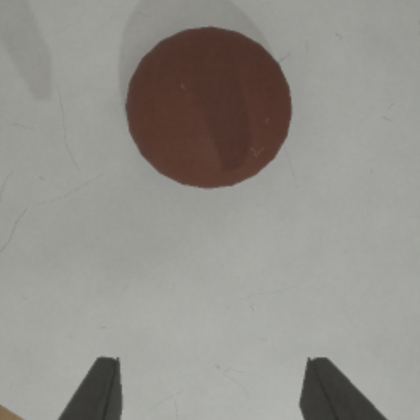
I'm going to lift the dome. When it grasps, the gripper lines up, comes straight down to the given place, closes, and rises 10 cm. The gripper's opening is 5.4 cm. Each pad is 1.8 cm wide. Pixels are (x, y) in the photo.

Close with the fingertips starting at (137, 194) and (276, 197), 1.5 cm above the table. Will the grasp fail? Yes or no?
Yes
